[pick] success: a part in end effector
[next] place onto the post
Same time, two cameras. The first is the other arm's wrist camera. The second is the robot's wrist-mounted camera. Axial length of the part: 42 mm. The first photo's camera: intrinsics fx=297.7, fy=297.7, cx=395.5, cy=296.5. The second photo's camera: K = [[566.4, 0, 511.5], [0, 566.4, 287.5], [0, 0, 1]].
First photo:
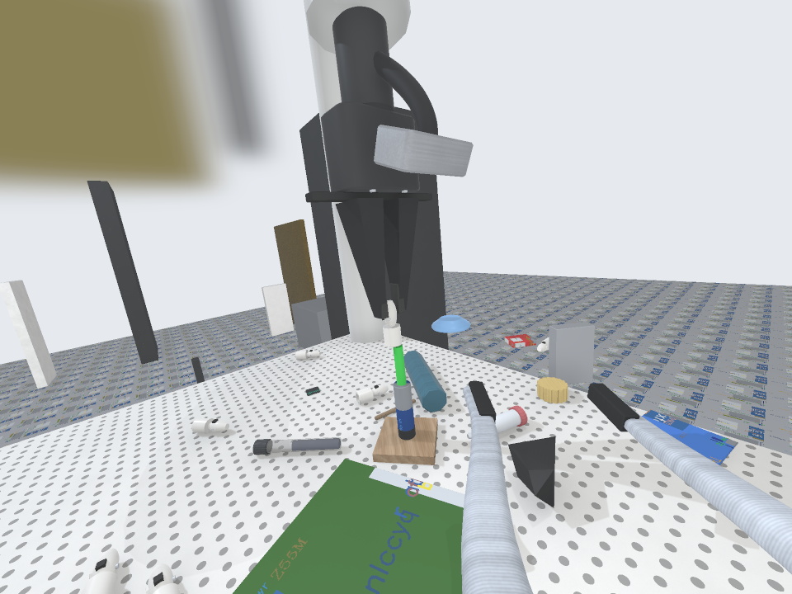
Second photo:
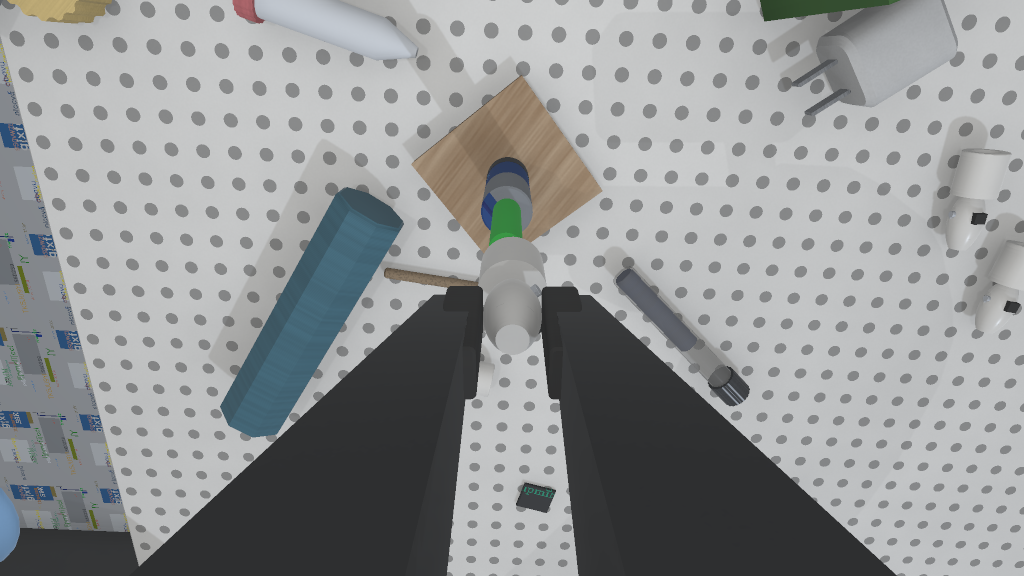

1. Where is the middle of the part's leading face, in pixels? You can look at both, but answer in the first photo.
(393, 344)

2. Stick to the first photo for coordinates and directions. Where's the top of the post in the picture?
(397, 346)

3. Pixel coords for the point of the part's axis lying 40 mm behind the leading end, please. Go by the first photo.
(388, 302)

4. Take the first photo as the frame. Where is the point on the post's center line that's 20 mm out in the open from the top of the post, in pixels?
(395, 325)

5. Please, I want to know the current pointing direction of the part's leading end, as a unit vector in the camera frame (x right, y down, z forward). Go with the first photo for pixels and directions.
[0.10, 0.97, 0.21]

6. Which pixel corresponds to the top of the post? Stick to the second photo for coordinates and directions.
(505, 249)

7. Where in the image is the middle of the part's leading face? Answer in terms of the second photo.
(512, 266)

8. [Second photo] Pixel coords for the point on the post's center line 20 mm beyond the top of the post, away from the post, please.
(505, 277)

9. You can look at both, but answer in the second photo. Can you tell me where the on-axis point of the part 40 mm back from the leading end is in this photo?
(512, 336)

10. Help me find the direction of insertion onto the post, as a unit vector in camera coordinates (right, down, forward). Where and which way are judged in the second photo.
[0.00, -0.38, 0.93]

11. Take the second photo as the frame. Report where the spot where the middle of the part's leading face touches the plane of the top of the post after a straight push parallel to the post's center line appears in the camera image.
(512, 263)

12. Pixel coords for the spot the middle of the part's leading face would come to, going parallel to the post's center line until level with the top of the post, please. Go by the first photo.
(393, 345)

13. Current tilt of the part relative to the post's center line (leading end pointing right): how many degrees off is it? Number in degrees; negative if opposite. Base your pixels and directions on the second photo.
0

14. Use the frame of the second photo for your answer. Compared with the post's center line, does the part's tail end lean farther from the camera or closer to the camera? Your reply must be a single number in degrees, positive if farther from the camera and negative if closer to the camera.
0

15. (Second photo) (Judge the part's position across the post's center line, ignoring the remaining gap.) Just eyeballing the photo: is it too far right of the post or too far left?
It's too far right.

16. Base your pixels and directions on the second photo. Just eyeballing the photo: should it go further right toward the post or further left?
It should go further left.

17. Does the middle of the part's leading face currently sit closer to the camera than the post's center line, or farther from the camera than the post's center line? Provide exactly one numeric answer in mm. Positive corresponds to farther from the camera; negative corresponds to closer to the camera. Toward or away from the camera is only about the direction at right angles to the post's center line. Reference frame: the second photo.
4.0

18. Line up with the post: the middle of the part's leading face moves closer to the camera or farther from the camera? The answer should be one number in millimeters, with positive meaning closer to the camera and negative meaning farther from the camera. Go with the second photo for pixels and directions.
4.0
